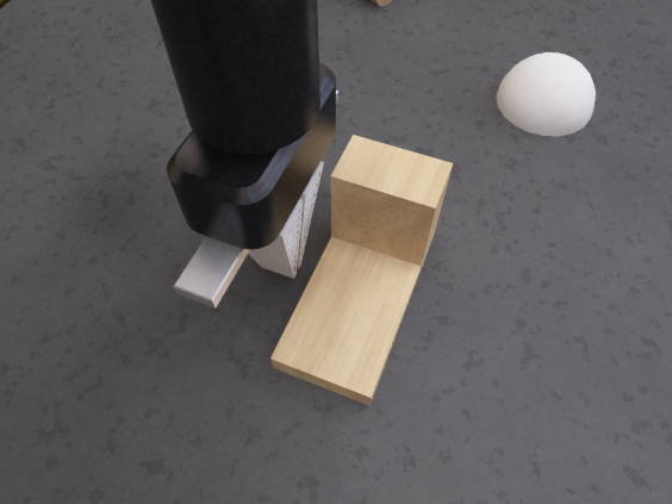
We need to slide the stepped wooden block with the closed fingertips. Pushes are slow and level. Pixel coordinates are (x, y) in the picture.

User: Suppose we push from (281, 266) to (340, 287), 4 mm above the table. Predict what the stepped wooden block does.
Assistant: It slides, and turns counterclockwise by about 20° (seen from above).

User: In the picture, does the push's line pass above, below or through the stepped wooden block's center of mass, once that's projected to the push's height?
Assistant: Below it

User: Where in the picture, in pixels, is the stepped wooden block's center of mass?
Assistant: (374, 245)

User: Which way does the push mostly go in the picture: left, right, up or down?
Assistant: right
